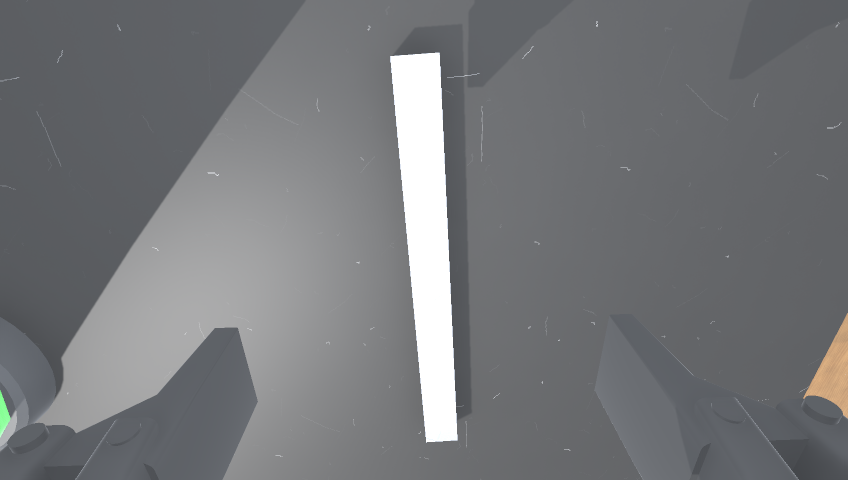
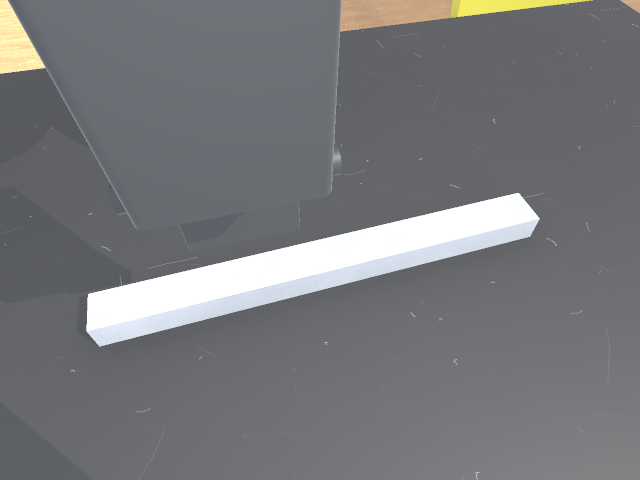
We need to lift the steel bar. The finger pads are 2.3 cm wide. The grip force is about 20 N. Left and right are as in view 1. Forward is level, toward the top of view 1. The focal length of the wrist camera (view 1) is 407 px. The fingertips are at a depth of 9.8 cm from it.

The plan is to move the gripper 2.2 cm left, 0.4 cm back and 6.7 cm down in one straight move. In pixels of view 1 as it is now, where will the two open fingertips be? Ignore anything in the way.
[257, 254] and [474, 247]

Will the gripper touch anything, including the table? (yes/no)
no

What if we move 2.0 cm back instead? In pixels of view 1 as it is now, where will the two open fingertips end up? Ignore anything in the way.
[261, 427] and [586, 415]
